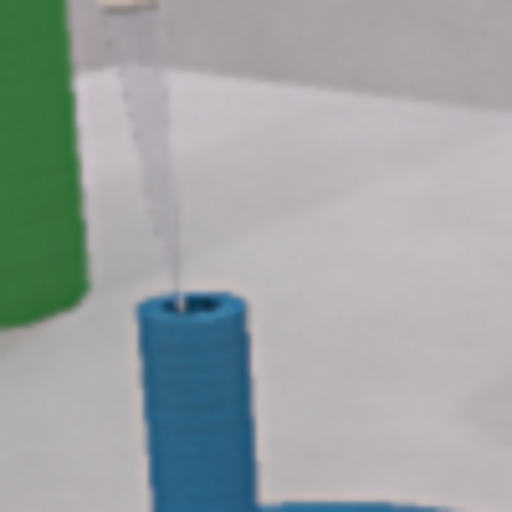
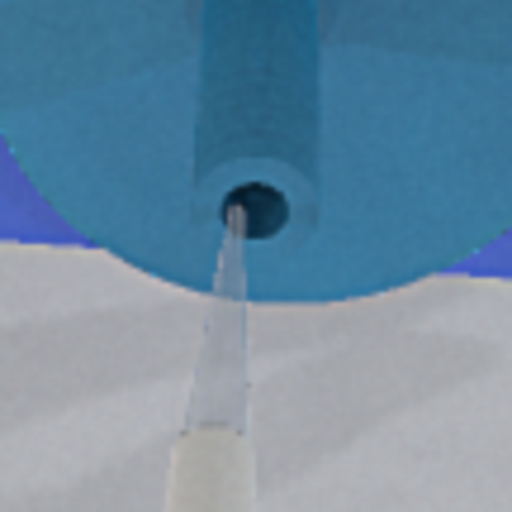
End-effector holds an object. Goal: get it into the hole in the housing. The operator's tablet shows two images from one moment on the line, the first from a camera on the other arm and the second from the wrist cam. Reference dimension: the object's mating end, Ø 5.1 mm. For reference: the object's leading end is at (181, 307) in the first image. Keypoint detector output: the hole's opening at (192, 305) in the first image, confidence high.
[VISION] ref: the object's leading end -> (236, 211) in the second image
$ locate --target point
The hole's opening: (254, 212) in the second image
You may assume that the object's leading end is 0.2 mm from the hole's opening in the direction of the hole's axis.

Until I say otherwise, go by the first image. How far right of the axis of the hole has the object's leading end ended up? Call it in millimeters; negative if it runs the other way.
-1.0
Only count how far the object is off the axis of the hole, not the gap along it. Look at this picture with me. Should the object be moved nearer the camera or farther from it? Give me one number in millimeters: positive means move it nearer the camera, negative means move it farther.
-1.0 mm
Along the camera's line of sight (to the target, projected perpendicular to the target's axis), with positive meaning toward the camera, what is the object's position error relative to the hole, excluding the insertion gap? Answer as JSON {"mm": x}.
{"mm": 1.0}
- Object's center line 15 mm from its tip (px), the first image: (155, 151)
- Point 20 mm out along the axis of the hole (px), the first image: (177, 97)
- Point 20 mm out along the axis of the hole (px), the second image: (249, 394)
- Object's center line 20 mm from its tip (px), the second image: (221, 374)
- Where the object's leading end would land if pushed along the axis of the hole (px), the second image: (236, 209)
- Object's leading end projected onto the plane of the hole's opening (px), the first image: (181, 309)
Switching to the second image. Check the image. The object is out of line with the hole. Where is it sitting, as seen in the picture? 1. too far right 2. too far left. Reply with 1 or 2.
2
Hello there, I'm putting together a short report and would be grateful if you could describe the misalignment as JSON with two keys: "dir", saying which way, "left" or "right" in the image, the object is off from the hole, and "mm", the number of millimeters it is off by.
{"dir": "left", "mm": 1.4}
